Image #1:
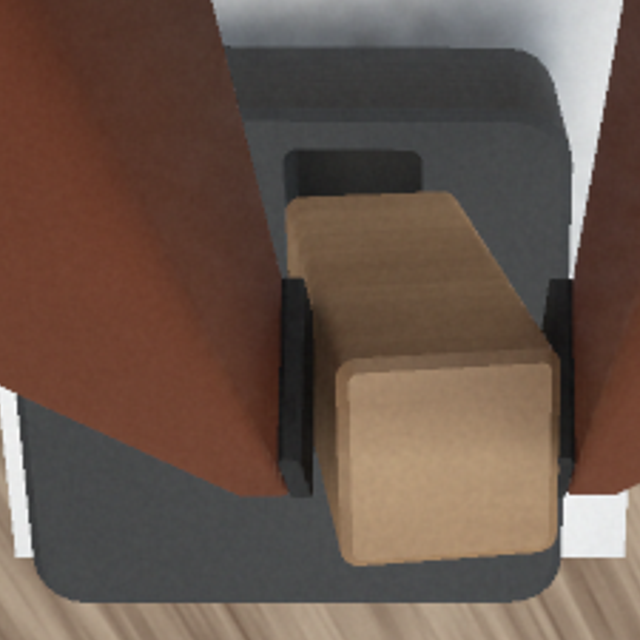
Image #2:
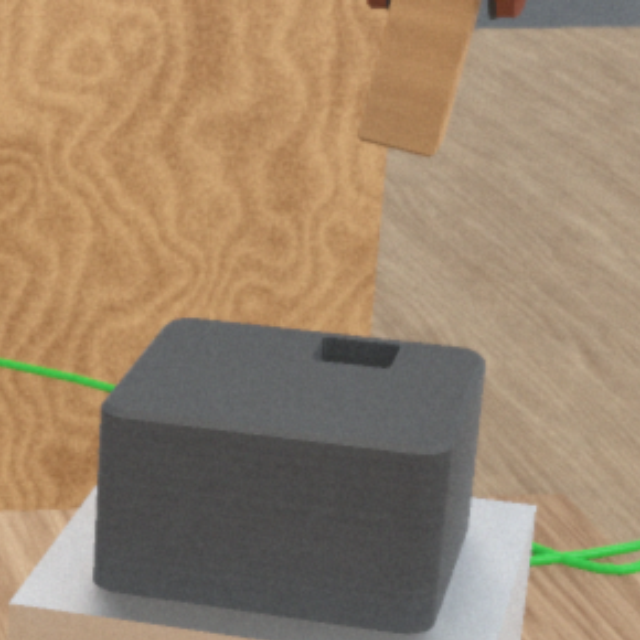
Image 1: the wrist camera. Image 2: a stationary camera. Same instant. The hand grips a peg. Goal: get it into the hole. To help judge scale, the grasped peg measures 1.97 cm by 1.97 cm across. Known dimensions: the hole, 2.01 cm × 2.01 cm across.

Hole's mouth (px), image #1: [354, 217]
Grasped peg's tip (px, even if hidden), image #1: [372, 274]
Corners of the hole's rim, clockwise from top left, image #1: [282, 149], [422, 150], [423, 283], [287, 283]
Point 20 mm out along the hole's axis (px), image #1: [346, 259]
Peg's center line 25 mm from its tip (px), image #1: [402, 346]
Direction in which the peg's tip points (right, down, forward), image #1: [-0.19, -0.38, 0.91]
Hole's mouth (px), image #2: [356, 352]
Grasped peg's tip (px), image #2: [399, 141]
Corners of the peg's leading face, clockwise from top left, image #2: [370, 125], [438, 142], [429, 157], [359, 140]
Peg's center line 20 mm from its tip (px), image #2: [420, 63]
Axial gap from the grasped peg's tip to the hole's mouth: 53.1 mm
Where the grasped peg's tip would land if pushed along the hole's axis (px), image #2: [381, 344]
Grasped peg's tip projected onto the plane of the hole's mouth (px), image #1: [387, 160]
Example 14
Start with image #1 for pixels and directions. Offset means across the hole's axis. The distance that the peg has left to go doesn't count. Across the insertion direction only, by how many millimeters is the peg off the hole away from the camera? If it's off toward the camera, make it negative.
-9.3 mm
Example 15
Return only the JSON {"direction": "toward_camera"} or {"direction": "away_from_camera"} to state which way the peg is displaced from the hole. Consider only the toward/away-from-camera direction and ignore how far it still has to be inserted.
{"direction": "toward_camera"}
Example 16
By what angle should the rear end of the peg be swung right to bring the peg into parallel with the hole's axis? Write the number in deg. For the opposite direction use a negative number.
-9
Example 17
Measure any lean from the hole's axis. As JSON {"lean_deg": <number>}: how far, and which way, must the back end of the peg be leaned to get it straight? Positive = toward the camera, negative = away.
{"lean_deg": -2}
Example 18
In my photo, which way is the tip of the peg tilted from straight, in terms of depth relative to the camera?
Away from the camera
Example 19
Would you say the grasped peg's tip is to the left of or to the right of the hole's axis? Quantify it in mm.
3.5 mm right
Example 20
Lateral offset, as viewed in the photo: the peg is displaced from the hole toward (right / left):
Right
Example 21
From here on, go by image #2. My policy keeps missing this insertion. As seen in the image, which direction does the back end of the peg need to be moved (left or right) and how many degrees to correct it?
Left, 9 degrees
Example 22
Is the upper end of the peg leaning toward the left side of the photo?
No
